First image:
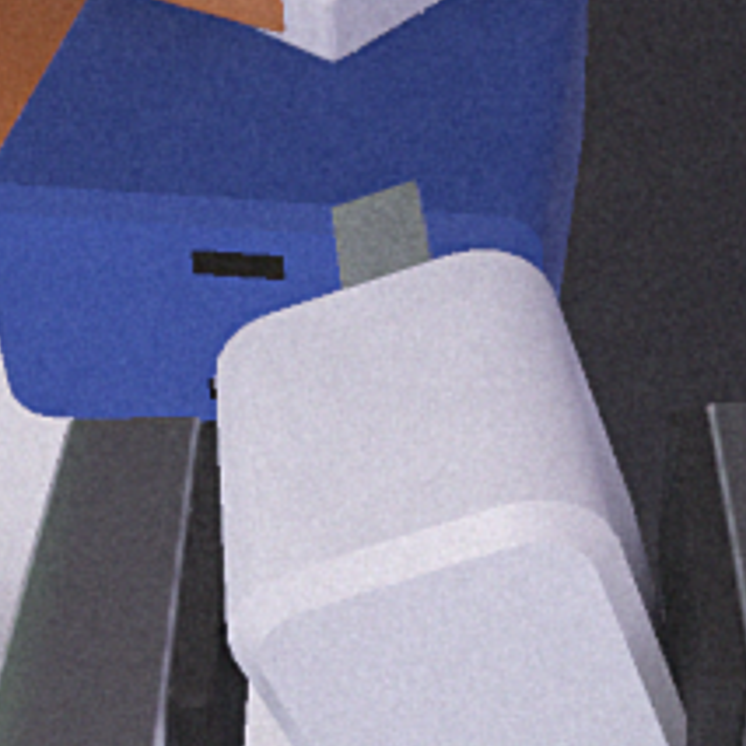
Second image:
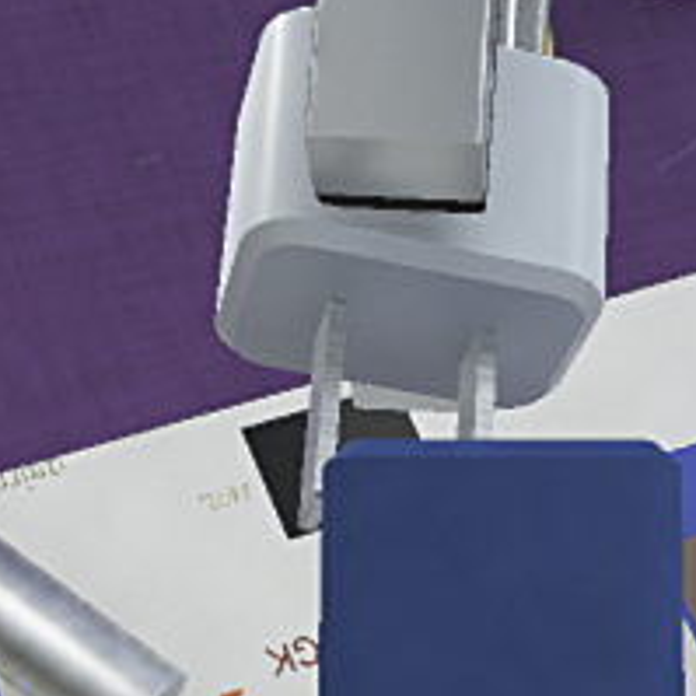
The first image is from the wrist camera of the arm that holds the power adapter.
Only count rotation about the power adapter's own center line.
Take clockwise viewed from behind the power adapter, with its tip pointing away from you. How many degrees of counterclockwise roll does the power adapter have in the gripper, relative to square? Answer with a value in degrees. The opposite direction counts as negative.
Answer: 17
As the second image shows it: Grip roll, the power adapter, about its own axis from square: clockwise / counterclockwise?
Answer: clockwise
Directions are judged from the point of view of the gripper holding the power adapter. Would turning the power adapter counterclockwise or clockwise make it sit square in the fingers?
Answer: clockwise
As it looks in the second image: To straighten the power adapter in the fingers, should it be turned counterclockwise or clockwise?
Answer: counterclockwise
